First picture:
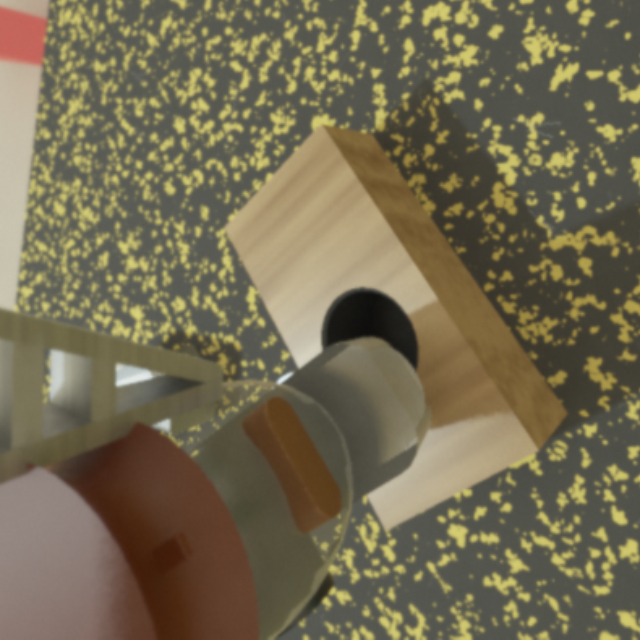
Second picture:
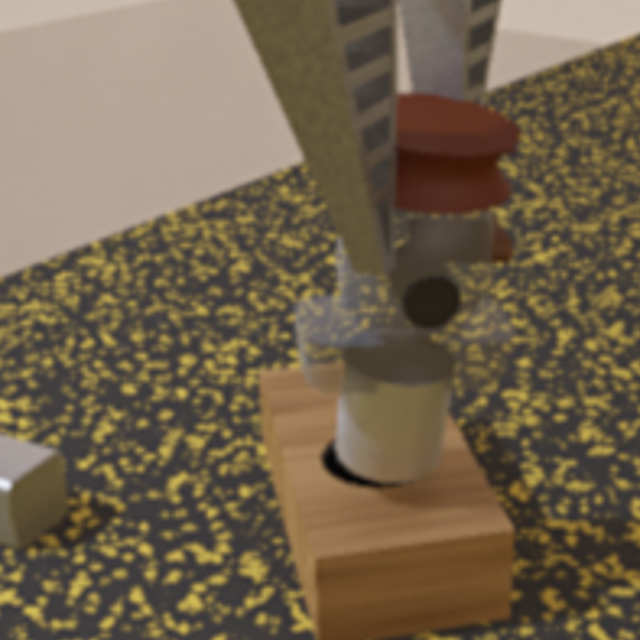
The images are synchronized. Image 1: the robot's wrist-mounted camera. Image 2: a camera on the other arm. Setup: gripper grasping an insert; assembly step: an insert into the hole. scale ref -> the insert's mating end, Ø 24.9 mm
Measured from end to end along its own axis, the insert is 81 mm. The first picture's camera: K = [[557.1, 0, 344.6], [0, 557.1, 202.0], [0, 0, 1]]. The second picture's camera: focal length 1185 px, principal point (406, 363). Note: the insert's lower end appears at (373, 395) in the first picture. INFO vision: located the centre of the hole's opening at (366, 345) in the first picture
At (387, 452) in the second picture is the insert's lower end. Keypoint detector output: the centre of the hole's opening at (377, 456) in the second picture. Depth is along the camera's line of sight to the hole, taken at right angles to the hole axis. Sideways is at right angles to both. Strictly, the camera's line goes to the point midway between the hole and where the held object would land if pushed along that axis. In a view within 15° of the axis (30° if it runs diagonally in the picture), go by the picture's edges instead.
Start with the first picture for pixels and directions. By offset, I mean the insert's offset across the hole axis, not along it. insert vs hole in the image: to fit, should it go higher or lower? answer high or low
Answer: high
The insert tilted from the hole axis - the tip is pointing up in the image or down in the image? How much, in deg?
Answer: up, 4°
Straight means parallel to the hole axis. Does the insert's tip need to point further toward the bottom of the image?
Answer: Yes
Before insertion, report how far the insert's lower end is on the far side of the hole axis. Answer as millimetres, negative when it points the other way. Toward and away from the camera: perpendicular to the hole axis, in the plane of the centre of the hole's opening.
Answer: -1.7
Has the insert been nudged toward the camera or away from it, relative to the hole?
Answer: Toward it
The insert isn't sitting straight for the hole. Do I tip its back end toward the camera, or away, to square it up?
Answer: Away
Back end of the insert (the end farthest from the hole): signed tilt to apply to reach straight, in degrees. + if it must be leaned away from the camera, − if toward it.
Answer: 6°
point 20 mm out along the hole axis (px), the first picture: (317, 364)
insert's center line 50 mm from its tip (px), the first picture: (232, 500)
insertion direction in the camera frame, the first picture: [0.57, 0.01, 0.82]
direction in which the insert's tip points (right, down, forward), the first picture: [0.45, 0.01, 0.89]
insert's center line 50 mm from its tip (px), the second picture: (413, 260)
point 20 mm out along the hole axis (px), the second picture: (376, 384)
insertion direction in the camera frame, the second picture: [0.00, 0.89, 0.46]
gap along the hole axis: 7.8 mm
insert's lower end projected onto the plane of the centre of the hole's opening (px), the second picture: (387, 480)
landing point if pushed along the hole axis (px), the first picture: (391, 386)
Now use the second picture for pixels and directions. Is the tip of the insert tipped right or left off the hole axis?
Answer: left
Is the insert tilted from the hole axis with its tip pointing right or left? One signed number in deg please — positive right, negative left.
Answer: -7
